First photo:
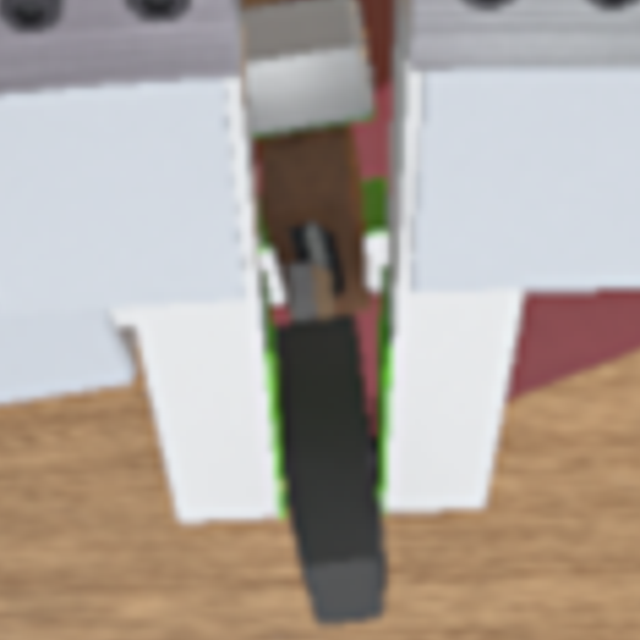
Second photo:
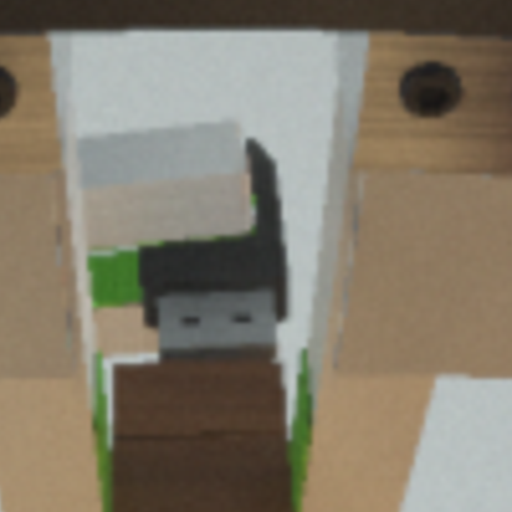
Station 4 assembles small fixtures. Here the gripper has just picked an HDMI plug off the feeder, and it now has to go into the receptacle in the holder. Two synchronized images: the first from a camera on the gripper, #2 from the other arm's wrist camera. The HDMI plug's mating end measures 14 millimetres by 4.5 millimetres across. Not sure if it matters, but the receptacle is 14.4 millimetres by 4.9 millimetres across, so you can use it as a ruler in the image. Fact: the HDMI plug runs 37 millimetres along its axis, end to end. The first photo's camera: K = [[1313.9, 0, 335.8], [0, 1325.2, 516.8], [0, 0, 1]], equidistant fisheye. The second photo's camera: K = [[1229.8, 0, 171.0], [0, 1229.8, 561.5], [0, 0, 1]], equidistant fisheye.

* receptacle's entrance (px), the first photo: [319, 264]
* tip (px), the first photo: [313, 301]
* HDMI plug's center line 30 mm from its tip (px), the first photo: [339, 534]
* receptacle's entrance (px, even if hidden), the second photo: [198, 387]
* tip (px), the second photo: [218, 359]
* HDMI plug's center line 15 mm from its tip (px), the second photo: [213, 269]
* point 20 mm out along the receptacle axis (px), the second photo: [195, 261]
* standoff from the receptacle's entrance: 0.003 m
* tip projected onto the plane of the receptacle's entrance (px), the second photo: [219, 381]
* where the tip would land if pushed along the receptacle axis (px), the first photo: [312, 279]

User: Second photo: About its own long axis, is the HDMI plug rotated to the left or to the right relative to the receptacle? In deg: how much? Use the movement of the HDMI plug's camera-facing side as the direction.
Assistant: left, 3 degrees

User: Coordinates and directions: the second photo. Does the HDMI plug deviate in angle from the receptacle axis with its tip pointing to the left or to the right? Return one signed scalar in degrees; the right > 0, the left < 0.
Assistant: 1

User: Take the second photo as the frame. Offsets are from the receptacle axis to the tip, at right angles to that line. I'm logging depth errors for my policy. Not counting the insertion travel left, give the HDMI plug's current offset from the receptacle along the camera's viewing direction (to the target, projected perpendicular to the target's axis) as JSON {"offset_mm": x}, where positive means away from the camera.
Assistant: {"offset_mm": -1}

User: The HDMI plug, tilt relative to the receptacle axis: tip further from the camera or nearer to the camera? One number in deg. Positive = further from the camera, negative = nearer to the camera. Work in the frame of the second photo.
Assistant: -3

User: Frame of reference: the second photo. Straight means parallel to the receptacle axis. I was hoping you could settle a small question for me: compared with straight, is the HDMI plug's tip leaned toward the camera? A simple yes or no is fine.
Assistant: Yes
